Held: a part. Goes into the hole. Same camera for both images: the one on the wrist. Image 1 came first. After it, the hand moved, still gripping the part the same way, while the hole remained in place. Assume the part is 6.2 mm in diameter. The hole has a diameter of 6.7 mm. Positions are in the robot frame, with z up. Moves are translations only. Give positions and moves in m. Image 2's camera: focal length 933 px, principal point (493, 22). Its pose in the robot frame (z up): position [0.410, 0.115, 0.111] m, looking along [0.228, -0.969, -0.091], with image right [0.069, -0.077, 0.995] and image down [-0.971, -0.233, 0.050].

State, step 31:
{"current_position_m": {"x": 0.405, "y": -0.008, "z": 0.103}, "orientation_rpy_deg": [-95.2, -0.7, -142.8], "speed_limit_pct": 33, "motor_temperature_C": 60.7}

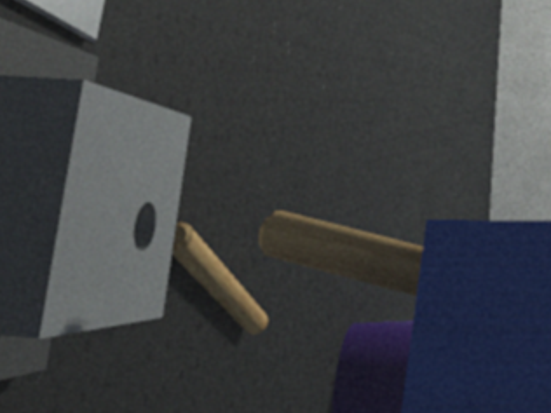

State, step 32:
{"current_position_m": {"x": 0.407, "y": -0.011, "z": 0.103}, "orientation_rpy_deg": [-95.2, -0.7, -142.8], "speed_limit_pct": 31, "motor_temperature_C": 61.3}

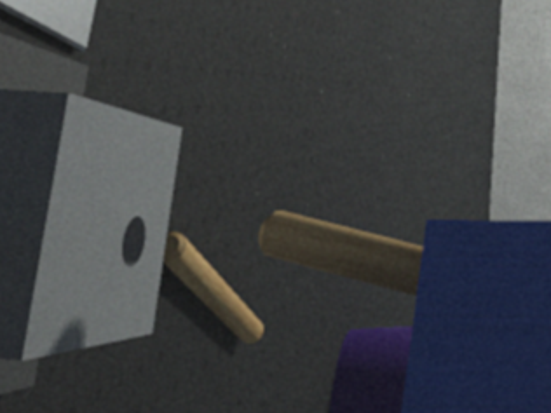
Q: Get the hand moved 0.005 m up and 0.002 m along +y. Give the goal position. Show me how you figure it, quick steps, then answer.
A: Now at {"x": 0.407, "y": -0.011, "z": 0.103}
Move by {"x": 0.000, "y": 0.002, "z": 0.005}
x: 0.407 + 0.000 = 0.407
y: -0.011 + 0.002 = -0.009
z: 0.103 + 0.005 = 0.108
So: {"x": 0.407, "y": -0.009, "z": 0.108}
